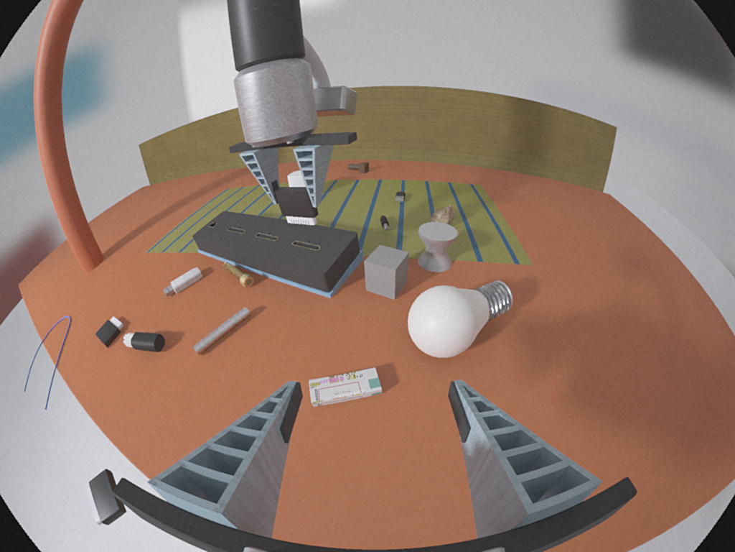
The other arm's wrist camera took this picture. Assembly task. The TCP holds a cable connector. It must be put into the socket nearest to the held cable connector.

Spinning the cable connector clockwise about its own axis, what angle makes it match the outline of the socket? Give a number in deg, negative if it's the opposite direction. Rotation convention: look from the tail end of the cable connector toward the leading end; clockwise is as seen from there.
3
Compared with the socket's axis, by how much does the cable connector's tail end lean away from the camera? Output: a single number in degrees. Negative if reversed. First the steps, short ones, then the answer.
If it were straight, the cable connector would be seen about 61° from end-on
It's seen about 63° from end-on
Its tail end leans 63 - 61 = 2° away from the camera, so its leading end points toward the camera
Final answer: 2
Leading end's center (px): [302, 222]
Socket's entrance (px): [305, 245]
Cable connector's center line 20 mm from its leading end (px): [296, 202]
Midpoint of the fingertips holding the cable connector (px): [296, 203]
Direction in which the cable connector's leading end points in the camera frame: [0.12, 0.74, 0.66]
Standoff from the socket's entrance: 26.7 mm
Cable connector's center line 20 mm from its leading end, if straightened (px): [296, 202]
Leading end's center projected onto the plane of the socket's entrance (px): [308, 246]
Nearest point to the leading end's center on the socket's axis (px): [299, 221]
